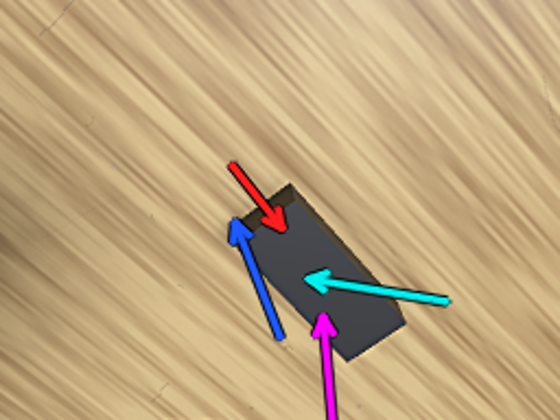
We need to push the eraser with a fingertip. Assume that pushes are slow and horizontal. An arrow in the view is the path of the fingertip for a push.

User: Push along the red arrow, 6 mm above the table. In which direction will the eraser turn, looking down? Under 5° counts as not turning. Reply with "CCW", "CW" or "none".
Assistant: none
